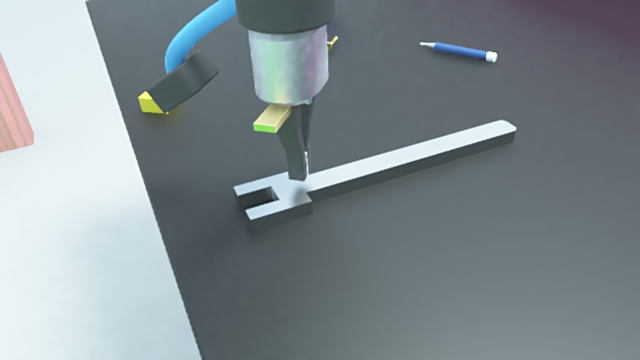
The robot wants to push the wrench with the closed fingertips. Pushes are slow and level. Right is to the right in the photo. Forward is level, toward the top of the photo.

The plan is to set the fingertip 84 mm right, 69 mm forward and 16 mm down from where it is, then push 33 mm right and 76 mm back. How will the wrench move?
It slides, and turns clockwise by about 30° (seen from above).
